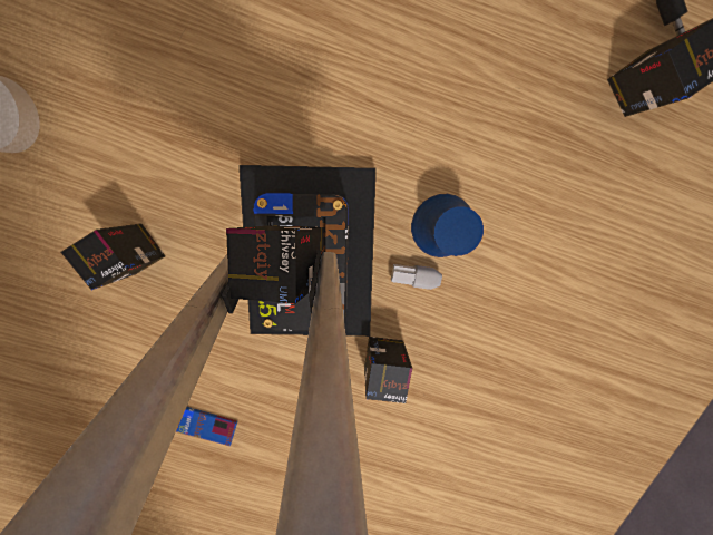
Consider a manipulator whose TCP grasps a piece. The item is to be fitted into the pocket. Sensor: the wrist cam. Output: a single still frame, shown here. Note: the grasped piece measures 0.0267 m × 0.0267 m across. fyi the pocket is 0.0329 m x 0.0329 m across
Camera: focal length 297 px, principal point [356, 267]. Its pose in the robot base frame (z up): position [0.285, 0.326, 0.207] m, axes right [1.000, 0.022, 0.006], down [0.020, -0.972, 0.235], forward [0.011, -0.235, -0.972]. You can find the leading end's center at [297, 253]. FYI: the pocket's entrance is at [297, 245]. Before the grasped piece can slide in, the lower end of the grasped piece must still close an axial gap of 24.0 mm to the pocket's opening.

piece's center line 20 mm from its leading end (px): [280, 259]
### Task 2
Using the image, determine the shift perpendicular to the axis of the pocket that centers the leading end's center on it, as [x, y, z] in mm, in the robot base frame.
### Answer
[-4.6, -0.2, 0.0]
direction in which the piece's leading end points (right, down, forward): [0.16, -0.17, 0.97]
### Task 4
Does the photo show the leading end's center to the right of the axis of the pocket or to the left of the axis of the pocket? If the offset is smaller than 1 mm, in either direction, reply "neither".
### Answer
right
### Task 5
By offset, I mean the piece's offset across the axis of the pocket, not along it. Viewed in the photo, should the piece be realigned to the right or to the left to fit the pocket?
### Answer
Left
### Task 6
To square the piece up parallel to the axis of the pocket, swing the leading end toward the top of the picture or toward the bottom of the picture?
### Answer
up
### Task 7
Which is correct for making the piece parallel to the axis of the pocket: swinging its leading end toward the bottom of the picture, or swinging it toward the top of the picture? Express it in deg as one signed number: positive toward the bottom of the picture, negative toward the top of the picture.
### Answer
-4
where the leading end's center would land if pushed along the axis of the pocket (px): [305, 245]
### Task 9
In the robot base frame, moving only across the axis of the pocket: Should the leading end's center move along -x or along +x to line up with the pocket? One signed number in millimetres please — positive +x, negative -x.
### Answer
-5
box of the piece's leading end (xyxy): [270, 225, 323, 281]
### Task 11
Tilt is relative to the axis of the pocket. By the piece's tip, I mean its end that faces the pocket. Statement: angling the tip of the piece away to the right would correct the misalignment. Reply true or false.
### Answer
false
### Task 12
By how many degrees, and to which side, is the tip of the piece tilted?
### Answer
10° to the right
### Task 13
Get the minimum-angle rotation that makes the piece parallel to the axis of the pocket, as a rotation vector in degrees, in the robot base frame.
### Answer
[4, 10, 0]
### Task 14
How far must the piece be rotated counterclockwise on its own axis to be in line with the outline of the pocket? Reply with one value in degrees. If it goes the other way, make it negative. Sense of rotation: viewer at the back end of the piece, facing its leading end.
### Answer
0
